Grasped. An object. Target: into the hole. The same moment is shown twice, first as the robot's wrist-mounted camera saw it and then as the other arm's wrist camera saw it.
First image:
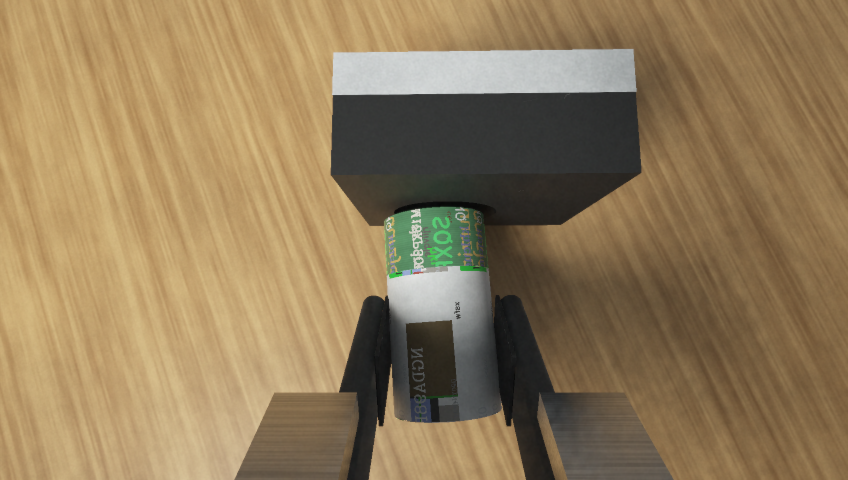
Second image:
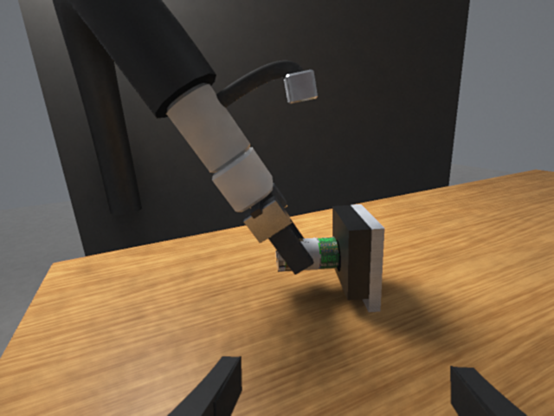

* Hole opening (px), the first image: (444, 212)
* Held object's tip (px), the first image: (433, 219)
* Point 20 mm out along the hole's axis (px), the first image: (445, 272)
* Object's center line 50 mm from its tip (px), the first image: (445, 374)
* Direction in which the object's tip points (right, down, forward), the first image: [-0.07, -0.98, 0.19]
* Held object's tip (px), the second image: (334, 252)
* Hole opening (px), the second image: (337, 255)
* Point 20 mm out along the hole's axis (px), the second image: (318, 256)
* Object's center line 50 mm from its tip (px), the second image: (287, 255)
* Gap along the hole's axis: 2.4 mm
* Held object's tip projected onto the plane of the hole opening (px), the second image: (336, 252)
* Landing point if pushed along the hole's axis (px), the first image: (433, 212)
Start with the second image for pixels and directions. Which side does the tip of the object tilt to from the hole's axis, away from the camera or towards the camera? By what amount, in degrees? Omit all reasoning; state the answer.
Away, 4°
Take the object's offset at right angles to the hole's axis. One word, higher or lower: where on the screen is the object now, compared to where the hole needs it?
higher
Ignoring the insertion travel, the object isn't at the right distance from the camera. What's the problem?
It's too far from the camera.
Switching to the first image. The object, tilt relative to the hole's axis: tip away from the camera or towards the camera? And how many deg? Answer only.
Away, 2°
